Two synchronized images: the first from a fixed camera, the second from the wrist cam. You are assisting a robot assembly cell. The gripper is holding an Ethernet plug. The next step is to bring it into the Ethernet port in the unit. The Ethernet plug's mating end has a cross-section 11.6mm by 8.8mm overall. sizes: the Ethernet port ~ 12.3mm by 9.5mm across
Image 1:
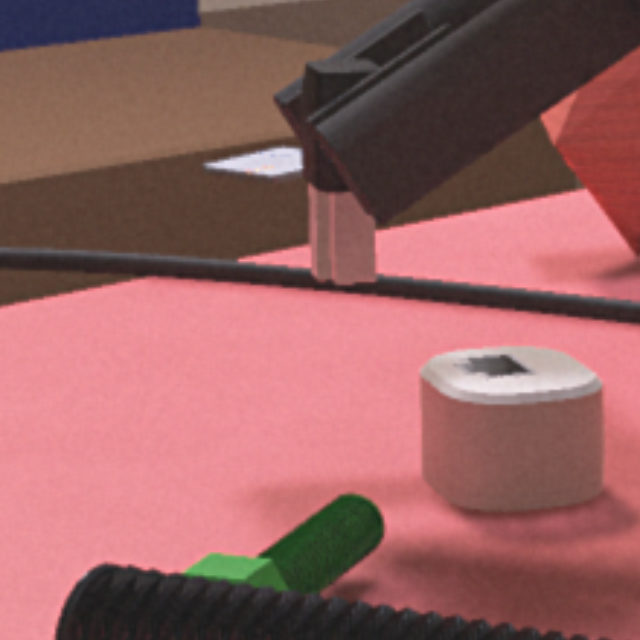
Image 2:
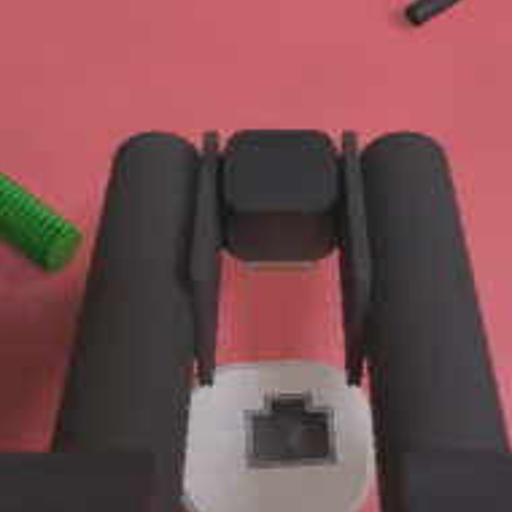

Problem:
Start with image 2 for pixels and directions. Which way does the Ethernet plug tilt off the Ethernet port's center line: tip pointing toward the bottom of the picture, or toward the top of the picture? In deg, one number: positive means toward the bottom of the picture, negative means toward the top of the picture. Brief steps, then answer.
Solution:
Tip at (280, 250)
30 mm back along its center line: (280, 180)
If it were straight, that would be at (280, 180)
The difference has a component of 0.0 px toward the bottom of the picture
At about 7.7 px/mm, that's 0.0 / 7.7 = 0.0 mm
Its top leans asin(0.0 / 30) = 0° that way
Final answer: 0
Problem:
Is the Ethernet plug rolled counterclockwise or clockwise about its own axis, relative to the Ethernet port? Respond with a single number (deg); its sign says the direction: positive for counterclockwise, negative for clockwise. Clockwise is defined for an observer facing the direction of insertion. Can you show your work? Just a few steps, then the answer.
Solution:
Across its tip, its midline runs from (241, 250) to (318, 250)
Matched to the Ethernet port, that would run from (241, 252) to (318, 249)
So it's rolled about 3° clockwise
Final answer: -3
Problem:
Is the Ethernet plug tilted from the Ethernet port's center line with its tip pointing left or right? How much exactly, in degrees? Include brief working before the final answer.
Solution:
Tip at (280, 250)
30 mm back along its center line: (280, 180)
If it were straight, that would be at (280, 180)
The difference has a component of 0.0 px left
At about 8.23 px/mm, that's 0.0 / 8.23 = 0.0 mm
Its top leans asin(0.0 / 30) = 0° that way
Final answer: 0°
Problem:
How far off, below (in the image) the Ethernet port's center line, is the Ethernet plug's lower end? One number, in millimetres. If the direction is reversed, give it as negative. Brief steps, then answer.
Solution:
Tip at (280, 250), Ethernet port at (290, 436)
Gap along the axis ≈ 17.5 mm
Pushed straight in, it lands at (280, 280)
Its miss has a component of 155.9 px toward the top of the picture
Scale that way ≈ 6.1 px/mm
Offset = 155.9 / 6.1 = 25.6 mm
Final answer: -25.6
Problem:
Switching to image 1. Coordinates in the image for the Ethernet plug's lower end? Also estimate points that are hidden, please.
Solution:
(348, 275)
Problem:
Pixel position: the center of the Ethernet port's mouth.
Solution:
(498, 366)
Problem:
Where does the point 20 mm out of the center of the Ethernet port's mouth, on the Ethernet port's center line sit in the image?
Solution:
(497, 248)
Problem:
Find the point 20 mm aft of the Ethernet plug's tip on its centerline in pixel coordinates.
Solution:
(345, 152)
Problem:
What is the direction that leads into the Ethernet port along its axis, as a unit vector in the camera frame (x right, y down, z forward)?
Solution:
[-0.01, 0.96, 0.28]
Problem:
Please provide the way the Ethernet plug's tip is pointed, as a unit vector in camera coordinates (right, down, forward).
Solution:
[-0.01, 0.96, 0.28]
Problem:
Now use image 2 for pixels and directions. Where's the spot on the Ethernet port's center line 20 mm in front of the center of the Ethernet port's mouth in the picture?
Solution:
(291, 421)
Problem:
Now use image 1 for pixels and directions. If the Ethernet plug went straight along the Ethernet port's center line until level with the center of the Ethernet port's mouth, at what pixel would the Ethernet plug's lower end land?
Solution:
(350, 380)
